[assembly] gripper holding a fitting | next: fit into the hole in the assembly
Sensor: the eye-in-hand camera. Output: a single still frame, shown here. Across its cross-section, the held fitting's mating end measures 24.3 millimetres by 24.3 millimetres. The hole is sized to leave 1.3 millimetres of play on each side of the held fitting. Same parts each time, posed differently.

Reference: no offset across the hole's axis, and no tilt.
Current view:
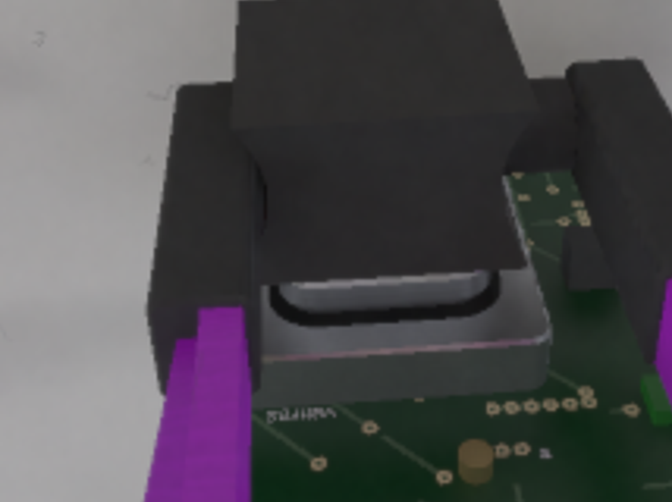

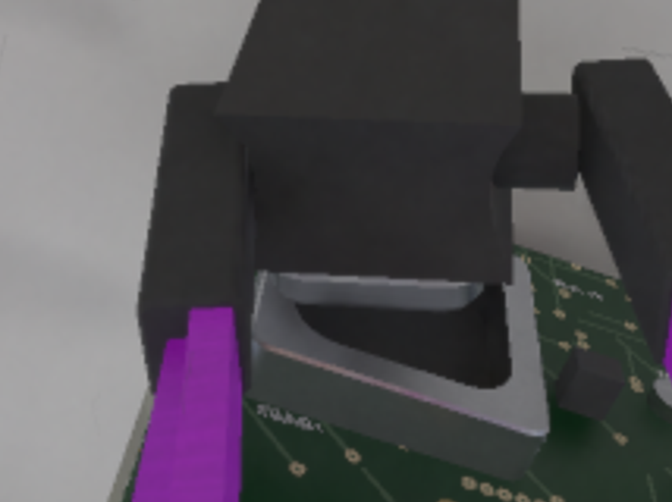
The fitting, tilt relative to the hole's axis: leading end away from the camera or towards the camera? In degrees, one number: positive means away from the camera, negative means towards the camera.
11

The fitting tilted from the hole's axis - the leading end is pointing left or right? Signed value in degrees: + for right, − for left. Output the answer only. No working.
19
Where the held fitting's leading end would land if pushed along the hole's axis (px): [367, 278]
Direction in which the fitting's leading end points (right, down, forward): [0.03, 0.85, 0.52]

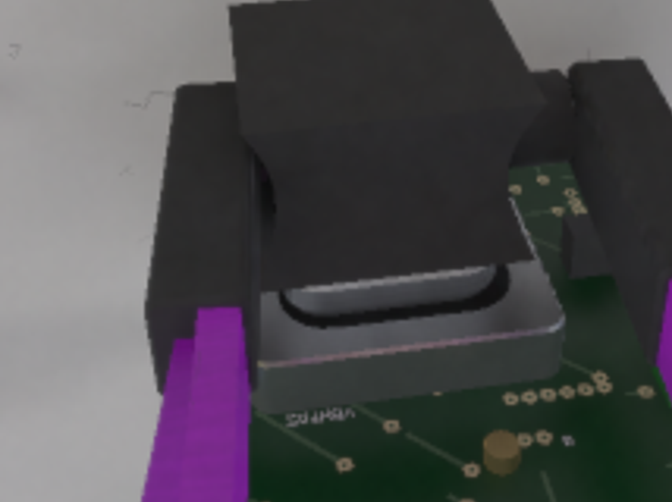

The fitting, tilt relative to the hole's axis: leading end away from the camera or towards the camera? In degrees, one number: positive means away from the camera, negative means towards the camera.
0

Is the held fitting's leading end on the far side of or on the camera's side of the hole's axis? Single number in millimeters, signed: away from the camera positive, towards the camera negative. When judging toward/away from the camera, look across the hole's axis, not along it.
0.0

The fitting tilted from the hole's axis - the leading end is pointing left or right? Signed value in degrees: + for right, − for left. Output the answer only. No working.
0
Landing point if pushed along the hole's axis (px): [378, 242]
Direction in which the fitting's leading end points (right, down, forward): [0.03, 0.85, 0.52]

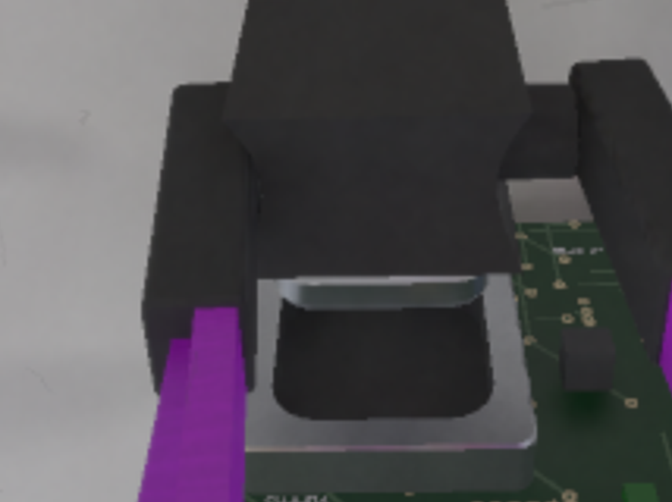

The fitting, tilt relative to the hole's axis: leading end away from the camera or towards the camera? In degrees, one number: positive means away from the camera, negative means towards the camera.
0

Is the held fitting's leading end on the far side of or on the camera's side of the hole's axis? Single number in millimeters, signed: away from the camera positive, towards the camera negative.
0.0

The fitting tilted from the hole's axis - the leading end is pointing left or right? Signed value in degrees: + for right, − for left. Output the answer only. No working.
0
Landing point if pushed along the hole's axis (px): [384, 338]
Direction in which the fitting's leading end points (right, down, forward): [0.03, 0.86, 0.51]

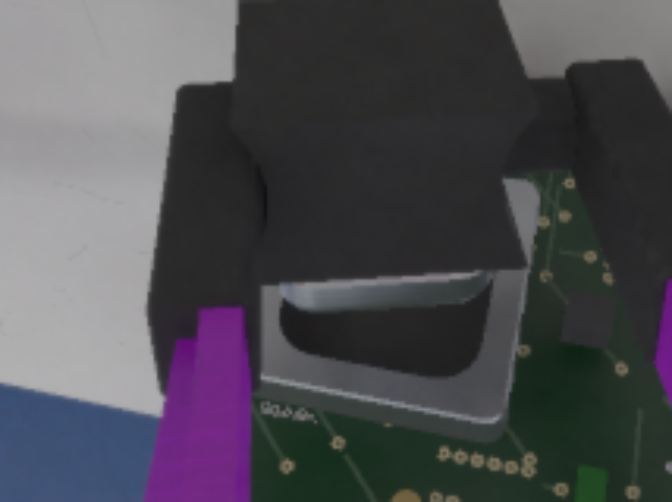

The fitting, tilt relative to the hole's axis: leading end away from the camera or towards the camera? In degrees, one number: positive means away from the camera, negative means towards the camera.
-21

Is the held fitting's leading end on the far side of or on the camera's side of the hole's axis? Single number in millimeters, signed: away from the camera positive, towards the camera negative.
-3.7

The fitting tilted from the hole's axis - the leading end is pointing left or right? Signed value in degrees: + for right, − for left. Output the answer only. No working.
-5
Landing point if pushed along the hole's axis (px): [387, 298]
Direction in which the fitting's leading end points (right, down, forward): [0.03, 0.85, 0.52]

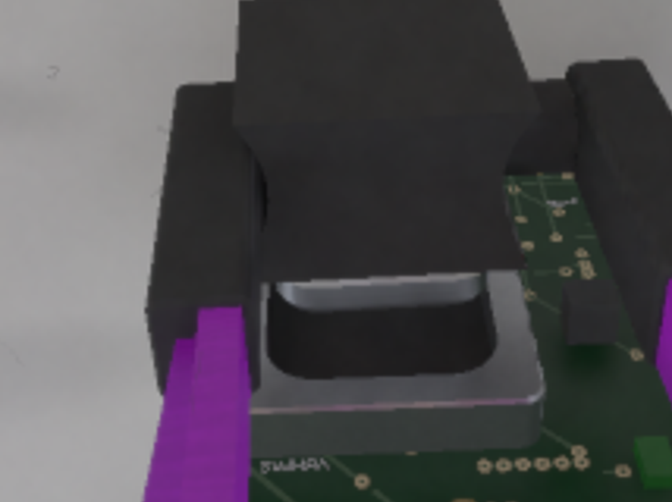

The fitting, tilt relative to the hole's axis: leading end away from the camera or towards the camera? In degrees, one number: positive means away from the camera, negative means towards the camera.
0

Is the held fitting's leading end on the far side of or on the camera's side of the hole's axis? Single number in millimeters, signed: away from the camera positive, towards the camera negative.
2.4

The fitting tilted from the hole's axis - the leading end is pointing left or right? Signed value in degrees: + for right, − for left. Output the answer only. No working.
-1
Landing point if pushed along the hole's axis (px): [378, 281]
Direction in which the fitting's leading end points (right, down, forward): [0.02, 0.86, 0.52]

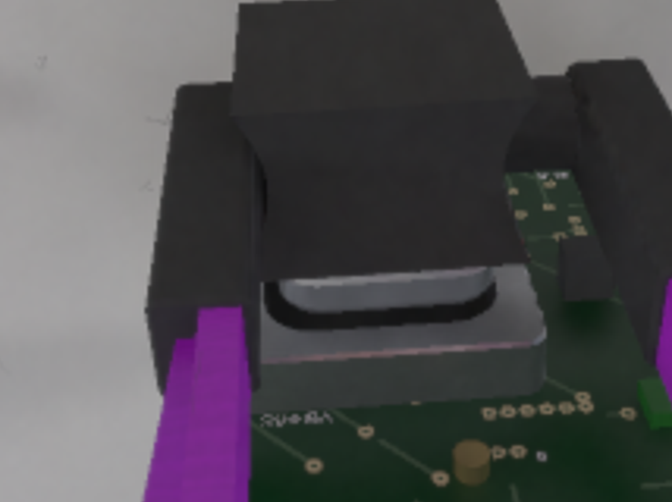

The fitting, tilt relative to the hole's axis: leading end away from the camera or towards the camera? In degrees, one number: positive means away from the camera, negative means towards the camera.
0

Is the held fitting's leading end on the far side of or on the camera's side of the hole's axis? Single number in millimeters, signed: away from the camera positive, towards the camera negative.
-1.0

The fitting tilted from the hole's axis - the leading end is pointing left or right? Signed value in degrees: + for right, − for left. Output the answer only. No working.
0
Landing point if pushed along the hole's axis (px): [381, 259]
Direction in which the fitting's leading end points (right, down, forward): [0.04, 0.88, 0.46]

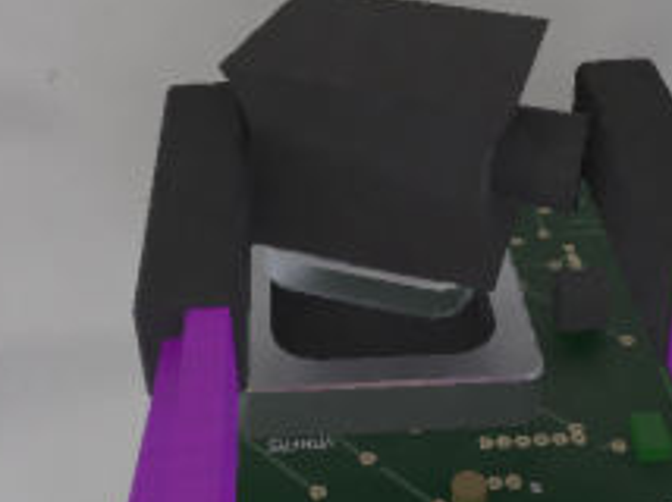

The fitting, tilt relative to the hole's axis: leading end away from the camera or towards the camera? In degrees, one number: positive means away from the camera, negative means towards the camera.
-5

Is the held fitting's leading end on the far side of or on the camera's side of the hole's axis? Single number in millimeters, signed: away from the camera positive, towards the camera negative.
-3.8

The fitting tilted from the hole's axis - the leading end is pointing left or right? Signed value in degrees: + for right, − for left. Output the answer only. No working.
-3
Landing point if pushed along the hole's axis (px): [381, 302]
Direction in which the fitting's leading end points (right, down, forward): [-0.05, 0.91, 0.41]
